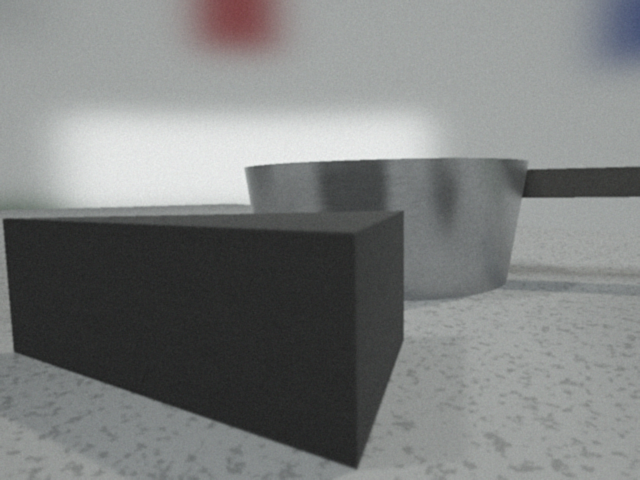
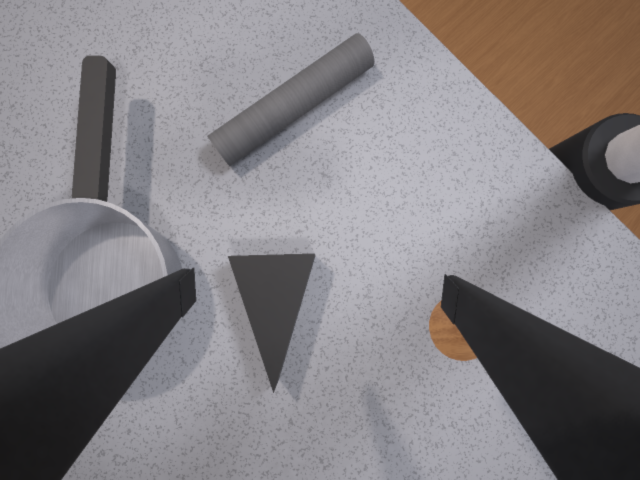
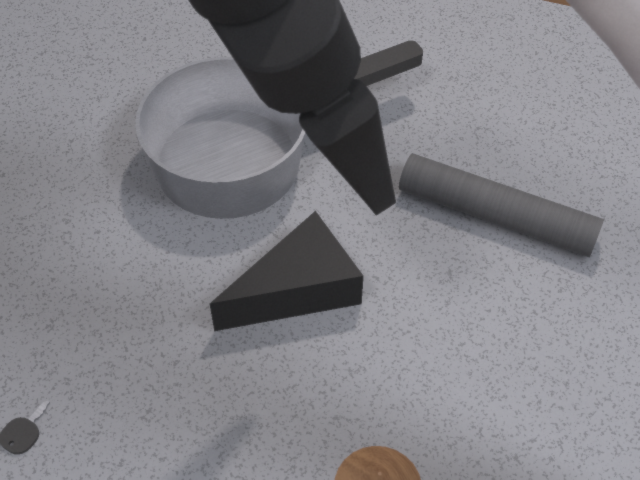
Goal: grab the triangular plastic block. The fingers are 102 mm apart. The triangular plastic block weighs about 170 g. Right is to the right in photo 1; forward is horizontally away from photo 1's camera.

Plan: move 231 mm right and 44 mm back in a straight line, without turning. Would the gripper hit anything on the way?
No
